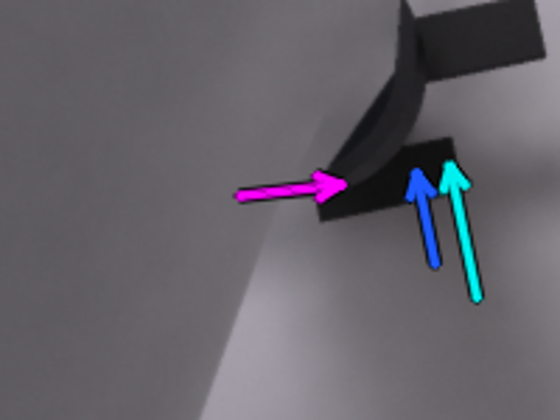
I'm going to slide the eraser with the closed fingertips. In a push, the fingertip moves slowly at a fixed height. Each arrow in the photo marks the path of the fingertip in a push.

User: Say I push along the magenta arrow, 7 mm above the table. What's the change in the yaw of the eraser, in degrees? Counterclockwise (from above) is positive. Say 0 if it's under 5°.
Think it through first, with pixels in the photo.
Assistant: The push goes from (240, 195) to (340, 184).
In the photo, it goes mostly right.
The center of mass is at (387, 179).
The push's line passes through the center of mass.
Pushing right, through the center of mass, slides it with almost no turn.
Answer: 0
